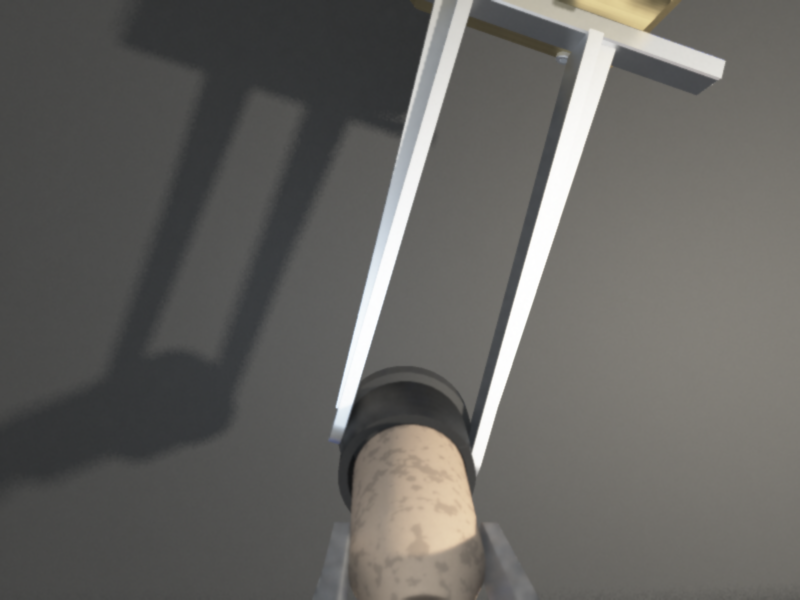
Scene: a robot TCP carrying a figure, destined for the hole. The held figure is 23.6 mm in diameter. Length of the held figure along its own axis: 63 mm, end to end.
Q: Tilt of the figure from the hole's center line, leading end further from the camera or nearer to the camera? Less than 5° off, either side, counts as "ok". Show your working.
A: Leading end at (409, 473)
30 mm back along its center line: (416, 567)
If it were straight, that would be at (415, 564)
The difference has a component of 2.4 px further from the camera
At about 5.0 px/mm, that's 2.4 / 5.0 = 0.5 mm
Its rear end leans asin(0.5 / 30) = 1° that way, so its leading end points nearer to the camera
So: ok
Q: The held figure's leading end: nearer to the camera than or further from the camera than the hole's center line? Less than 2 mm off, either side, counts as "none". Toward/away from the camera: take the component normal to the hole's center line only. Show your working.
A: Leading end at (409, 473), hole at (407, 478)
Gap along the axis ≈ 2.7 mm
Pushed straight in, it lands at (408, 467)
Its miss has a component of 10.7 px nearer to the camera
Scale that way ≈ 4.08 px/mm
Offset = 10.7 / 4.08 = 2.6 mm
So: nearer
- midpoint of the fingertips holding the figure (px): (414, 540)
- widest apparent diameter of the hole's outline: 120 px
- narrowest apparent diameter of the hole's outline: 106 px
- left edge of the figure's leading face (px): (356, 477)
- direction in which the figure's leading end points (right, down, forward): [-0.03, -0.28, 0.96]
